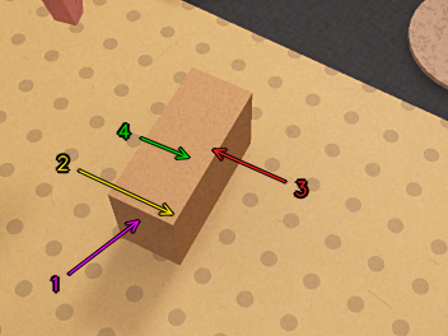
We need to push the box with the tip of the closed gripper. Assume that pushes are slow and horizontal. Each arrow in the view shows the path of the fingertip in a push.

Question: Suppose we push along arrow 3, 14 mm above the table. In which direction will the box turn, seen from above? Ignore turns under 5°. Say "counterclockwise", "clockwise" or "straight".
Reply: counterclockwise
